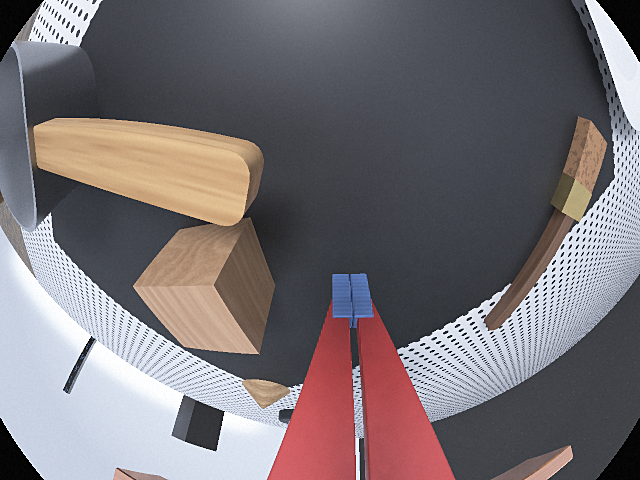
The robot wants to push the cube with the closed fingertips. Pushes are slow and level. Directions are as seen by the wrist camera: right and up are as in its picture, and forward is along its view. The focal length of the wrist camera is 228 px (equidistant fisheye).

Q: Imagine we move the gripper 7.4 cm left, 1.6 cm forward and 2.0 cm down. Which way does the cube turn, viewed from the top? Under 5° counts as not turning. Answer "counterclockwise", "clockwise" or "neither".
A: clockwise
